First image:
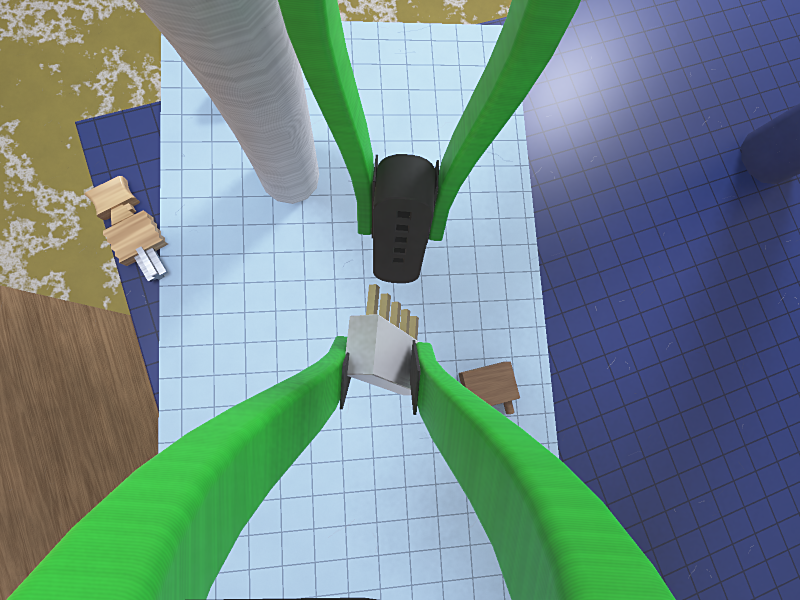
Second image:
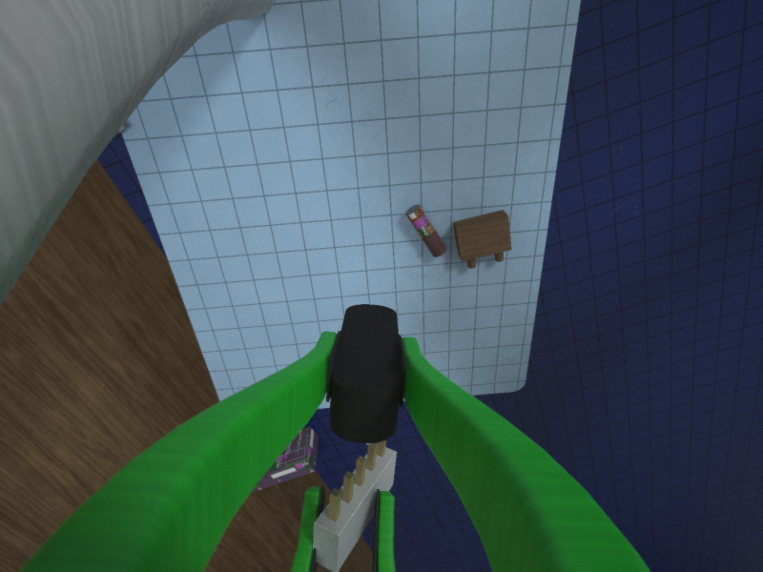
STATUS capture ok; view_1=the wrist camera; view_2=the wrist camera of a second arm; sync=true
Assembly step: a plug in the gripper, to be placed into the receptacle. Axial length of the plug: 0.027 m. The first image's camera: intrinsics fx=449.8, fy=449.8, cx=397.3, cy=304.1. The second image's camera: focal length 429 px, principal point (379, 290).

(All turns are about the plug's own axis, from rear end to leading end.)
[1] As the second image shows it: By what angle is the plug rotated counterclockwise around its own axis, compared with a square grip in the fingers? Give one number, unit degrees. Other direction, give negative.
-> -26

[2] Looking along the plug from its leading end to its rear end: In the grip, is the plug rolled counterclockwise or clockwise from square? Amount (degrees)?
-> Clockwise, 26°
